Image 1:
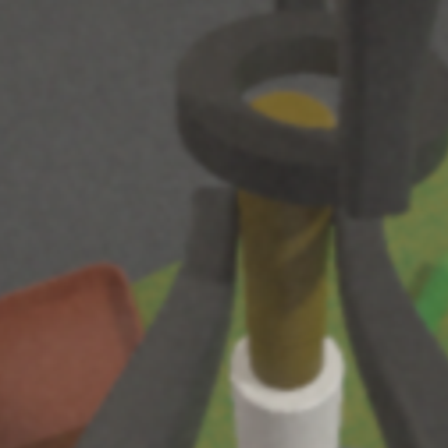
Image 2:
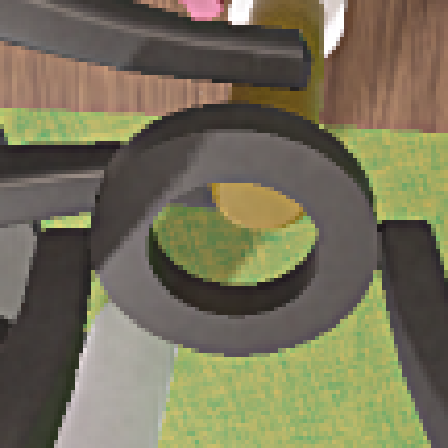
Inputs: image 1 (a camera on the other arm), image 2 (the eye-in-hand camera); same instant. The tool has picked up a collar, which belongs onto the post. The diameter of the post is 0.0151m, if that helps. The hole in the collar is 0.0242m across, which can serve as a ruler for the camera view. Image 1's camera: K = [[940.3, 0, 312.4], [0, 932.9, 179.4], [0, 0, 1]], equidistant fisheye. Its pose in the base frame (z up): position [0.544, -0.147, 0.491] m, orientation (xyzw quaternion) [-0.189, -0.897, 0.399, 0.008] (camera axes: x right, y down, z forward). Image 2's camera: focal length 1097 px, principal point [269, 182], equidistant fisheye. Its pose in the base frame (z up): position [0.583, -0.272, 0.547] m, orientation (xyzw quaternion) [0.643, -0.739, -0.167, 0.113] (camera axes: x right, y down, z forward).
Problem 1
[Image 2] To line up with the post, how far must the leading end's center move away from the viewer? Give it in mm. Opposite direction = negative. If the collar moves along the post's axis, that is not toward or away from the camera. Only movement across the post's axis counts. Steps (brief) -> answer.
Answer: Image 2: leading end at [235, 221], post at [261, 192]
Image 1: leading end at [315, 118], post at [285, 116]
Let g be the gap along the axis, d the offset away from image 2's camera, and s the offset to the right in image 2
s ≈ -3.0 mm
In image 2 it looks 4.6 mm out along the axis: 0.54 g + 0.84 d + 0.01 s = 4.6
In image 1 it looks -0.3 mm out along the axis: 0.77 g + 0.02 d + 0.63 s = -0.3
Solving: g = 2.0 mm, d = 4.3 mm
=> -4.3
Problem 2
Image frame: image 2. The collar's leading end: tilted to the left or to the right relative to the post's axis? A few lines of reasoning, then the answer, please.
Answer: Leading end at [235, 221]
10 mm back along its center line: [233, 266]
If it were straight, that would be at [228, 262]
The difference has a component of 5.3 px to the right
At about 7.35 px/mm, that's 5.3 / 7.35 = 0.7 mm
Its back end leans asin(0.7 / 10) = 4° that way, so its leading end points to the left
=> Left
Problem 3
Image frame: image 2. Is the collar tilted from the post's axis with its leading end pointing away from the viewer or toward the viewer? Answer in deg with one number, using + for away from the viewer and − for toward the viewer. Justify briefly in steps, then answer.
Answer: If it were straight, the collar would be seen about 34° from end-on
It's seen about 38° from end-on
Its back end leans 38 - 34 = 4° away from the viewer, so its leading end points toward the viewer
=> -4
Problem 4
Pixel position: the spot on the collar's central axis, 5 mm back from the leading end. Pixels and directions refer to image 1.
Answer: [317, 90]
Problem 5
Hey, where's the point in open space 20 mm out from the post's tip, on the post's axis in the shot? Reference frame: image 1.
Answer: [284, 4]
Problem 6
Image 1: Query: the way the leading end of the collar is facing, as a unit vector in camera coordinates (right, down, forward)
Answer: [-0.07, 0.78, 0.63]
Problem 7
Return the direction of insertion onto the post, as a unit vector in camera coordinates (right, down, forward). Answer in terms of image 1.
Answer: [-0.02, 0.73, 0.68]
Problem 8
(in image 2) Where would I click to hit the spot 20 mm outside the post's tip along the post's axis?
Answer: [249, 276]
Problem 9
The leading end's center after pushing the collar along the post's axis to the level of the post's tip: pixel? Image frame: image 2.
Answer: [237, 213]
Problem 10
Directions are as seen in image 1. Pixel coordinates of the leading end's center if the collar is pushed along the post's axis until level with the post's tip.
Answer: [314, 129]
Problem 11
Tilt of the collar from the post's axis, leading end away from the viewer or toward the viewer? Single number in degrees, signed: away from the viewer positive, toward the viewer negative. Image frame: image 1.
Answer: -4
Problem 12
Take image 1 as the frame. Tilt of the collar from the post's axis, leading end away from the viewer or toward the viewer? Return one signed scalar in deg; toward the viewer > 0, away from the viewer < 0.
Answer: 4
